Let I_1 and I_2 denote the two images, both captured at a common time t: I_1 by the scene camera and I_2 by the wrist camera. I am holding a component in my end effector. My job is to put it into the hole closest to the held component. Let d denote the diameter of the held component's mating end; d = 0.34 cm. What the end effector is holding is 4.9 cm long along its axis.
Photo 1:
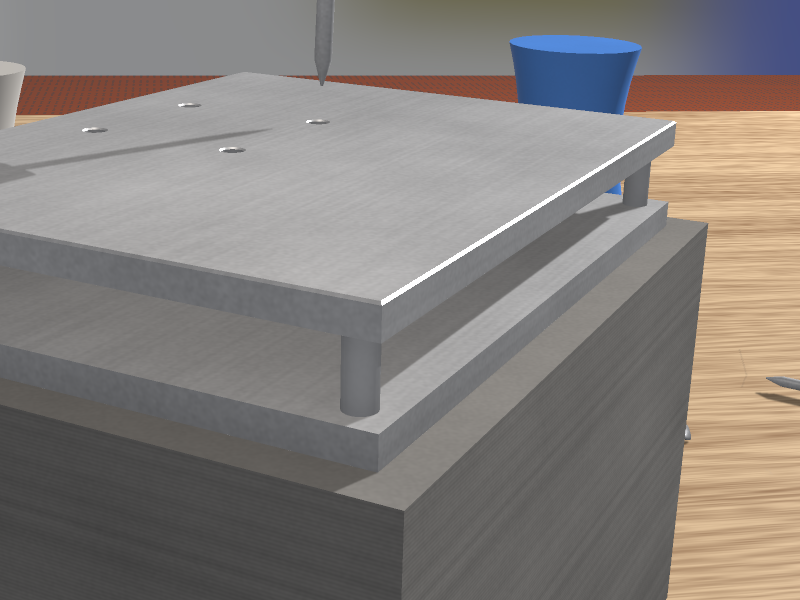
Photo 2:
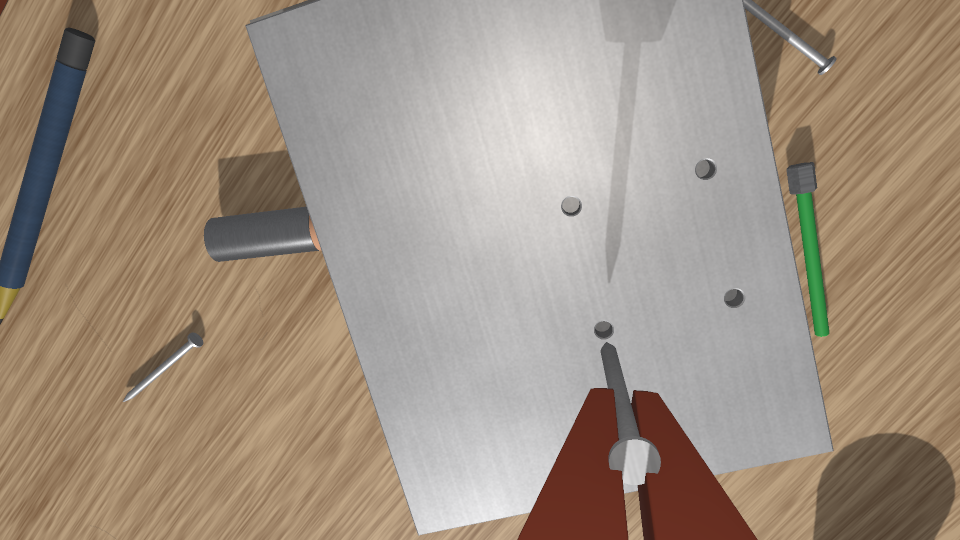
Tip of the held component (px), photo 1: (321, 85)
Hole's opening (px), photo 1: (318, 121)
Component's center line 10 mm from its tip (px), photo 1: (324, 32)
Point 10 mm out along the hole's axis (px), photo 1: (318, 69)
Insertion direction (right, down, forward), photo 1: [-0.03, 0.95, 0.33]
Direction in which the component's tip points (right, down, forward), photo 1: [-0.06, 0.95, 0.31]
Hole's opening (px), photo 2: (604, 329)
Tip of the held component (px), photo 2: (606, 343)
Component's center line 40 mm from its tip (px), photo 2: (627, 432)
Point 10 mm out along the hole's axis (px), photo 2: (608, 343)
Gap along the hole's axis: 6.9 mm
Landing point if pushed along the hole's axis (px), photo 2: (603, 333)
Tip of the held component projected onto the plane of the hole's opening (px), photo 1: (321, 121)
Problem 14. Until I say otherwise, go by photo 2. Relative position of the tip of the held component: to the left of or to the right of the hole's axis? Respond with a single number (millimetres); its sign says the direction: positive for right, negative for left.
-0.4
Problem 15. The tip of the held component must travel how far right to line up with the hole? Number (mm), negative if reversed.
0.4
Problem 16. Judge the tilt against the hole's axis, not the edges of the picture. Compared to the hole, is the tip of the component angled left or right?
Right.
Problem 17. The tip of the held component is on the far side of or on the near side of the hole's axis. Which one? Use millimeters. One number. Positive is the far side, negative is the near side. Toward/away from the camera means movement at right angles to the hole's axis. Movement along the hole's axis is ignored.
0.8
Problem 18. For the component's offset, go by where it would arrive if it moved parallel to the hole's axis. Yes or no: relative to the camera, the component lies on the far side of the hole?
Yes
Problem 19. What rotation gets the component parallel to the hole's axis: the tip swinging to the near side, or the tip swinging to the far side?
Far side
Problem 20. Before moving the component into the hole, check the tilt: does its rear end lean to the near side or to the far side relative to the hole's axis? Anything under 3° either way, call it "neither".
neither
